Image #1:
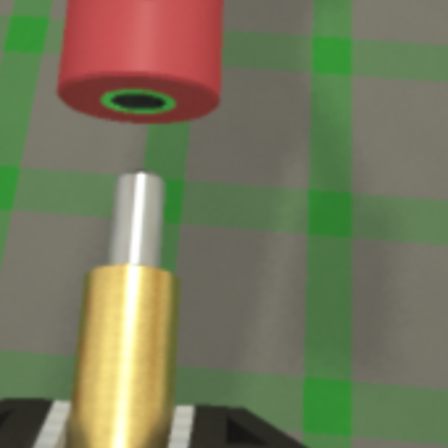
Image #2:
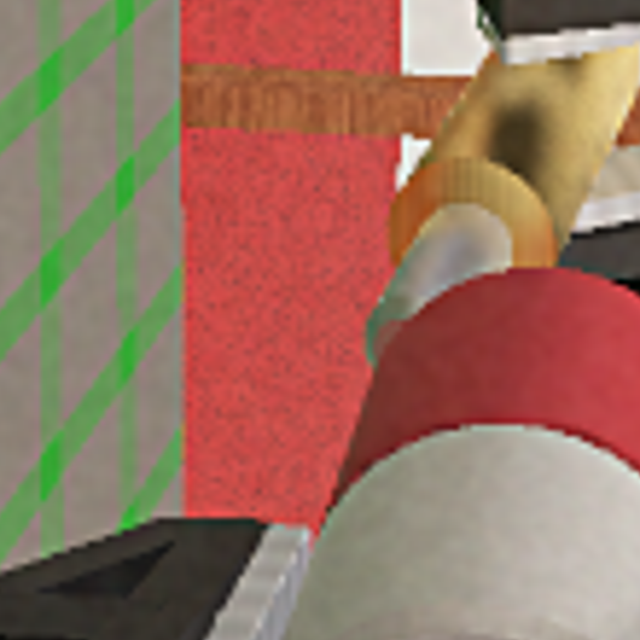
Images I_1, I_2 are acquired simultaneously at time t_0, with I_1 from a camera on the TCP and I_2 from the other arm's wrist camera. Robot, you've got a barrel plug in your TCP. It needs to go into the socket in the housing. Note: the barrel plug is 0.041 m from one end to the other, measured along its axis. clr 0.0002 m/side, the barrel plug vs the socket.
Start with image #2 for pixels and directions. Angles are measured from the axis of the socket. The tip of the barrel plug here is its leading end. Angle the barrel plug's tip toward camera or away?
toward

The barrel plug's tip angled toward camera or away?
away

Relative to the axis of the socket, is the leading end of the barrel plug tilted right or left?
Left
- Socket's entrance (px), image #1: (138, 101)
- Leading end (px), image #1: (140, 175)
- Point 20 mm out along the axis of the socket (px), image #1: (122, 306)
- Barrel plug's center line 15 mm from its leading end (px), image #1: (129, 321)
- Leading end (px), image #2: (408, 353)
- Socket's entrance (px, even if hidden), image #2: (541, 430)
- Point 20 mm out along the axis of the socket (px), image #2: (583, 216)
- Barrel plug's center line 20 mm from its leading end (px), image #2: (513, 163)
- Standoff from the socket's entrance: 6.0 mm
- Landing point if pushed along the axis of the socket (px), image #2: (385, 425)
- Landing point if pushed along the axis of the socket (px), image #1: (144, 122)
